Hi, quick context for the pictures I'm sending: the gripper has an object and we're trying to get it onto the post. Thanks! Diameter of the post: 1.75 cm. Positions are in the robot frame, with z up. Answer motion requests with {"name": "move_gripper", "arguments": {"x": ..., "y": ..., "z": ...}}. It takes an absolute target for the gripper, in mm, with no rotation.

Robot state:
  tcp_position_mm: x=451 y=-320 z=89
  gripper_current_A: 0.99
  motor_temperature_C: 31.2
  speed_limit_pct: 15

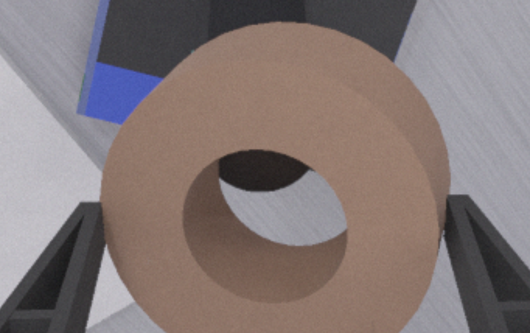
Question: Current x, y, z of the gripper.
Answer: x=451 y=-320 z=89
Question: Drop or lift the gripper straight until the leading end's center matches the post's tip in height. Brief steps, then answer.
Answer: Now at x=451 y=-320 z=89
Move by x=0 y=0 z=-8
x: 451 + 0 = 451
y: -320 + 0 = -320
z: 89 - 8 = 81
Answer: {"name": "move_gripper", "arguments": {"x": 451, "y": -320, "z": 81}}
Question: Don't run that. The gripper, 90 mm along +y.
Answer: {"name": "move_gripper", "arguments": {"x": 451, "y": -230, "z": 89}}
